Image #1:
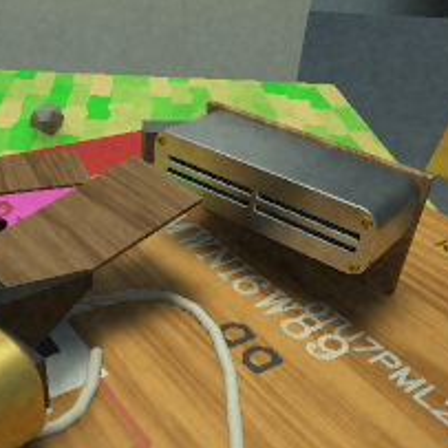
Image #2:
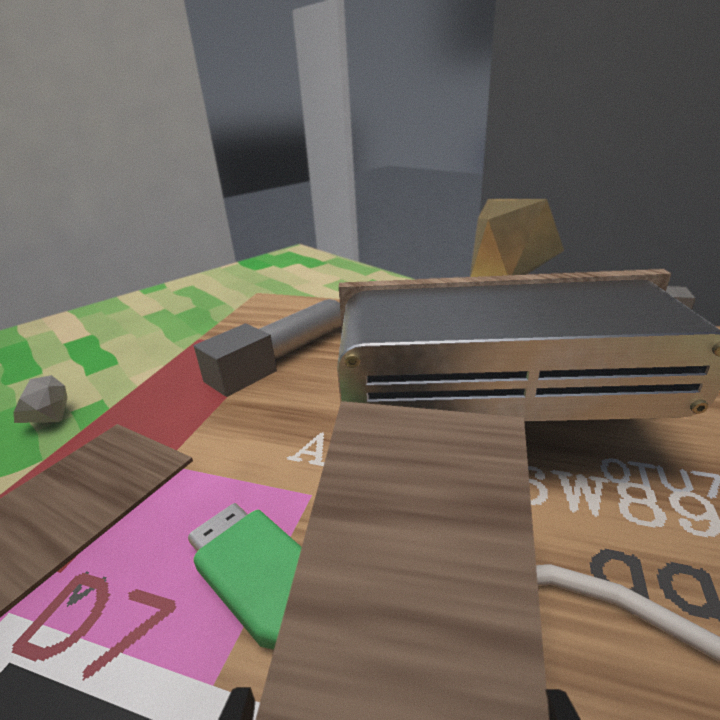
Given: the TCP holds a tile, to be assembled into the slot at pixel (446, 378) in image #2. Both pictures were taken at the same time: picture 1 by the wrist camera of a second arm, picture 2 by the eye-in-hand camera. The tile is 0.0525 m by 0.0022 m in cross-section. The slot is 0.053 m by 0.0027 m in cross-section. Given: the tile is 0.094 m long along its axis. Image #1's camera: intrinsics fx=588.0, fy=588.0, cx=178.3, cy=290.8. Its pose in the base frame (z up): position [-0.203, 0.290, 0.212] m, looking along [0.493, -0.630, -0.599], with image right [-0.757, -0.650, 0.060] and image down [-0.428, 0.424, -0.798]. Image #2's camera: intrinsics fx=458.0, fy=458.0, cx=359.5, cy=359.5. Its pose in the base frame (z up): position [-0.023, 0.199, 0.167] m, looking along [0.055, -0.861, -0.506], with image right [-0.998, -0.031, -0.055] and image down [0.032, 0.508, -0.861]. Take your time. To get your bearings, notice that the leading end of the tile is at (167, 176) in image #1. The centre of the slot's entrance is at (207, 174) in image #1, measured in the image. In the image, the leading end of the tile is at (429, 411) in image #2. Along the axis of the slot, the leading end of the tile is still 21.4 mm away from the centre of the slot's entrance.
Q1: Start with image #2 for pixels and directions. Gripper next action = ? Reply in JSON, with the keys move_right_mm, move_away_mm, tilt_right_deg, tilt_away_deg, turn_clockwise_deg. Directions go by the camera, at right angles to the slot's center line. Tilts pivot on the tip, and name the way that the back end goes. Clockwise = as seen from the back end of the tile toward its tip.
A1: {"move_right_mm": 7.3, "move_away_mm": 4.1, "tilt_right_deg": 12, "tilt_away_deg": -13, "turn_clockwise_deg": 0}

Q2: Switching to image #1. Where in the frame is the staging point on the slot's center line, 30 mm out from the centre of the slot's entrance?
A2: (167, 193)

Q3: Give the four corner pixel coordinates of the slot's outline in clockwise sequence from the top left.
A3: (167, 155), (250, 189), (249, 194), (167, 159)

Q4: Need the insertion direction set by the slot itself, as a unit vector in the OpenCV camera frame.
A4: [0.65, -0.42, 0.63]

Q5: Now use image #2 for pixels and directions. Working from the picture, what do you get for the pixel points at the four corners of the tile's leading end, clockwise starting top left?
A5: (341, 400), (523, 416), (522, 421), (342, 405)

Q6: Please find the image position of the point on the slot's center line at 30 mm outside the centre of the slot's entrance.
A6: (460, 436)

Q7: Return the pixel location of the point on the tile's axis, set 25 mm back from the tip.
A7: (421, 487)

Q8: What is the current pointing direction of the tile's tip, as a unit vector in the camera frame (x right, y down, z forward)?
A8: [0.18, -0.71, 0.68]

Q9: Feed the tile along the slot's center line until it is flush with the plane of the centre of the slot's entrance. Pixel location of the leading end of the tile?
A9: (422, 372)

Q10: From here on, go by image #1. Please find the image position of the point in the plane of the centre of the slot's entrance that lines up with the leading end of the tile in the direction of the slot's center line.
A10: (195, 164)

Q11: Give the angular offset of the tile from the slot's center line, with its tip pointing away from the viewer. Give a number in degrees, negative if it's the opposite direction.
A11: -17

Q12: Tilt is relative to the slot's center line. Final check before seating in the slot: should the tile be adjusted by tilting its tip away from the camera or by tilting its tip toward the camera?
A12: It should be adjusted by tilting its tip 17° away from the camera.
